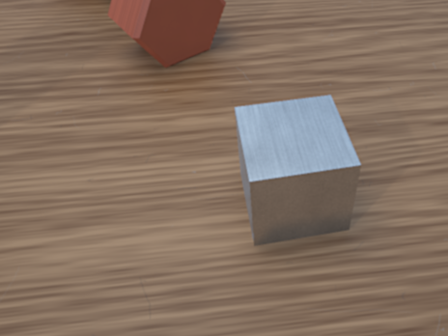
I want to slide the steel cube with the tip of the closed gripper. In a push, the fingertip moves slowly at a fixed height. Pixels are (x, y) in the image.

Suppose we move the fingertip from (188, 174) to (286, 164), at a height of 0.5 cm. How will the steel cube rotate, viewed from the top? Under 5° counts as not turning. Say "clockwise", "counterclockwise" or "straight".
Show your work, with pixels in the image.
In the image, it goes mostly right.
The center of mass is at (292, 169). Projected to the push's height, it's at (292, 194).
The push's line passes above the center of mass.
Pushing right, above the center of mass, turns it clockwise.
Answer: clockwise
